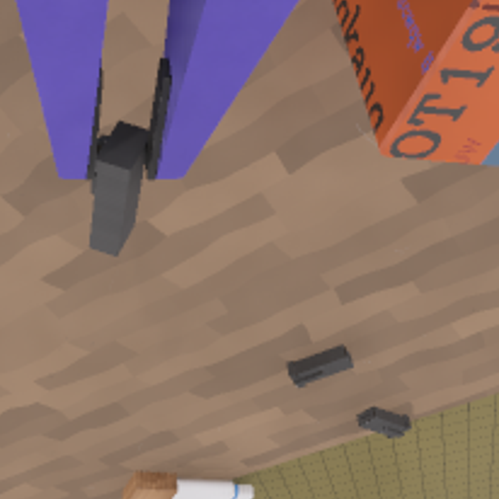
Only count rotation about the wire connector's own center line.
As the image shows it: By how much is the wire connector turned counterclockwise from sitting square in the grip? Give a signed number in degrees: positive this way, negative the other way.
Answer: -25
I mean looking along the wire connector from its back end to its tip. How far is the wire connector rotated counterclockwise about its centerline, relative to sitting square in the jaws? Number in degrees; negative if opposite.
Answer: -25
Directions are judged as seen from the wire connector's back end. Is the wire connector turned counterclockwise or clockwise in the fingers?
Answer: clockwise
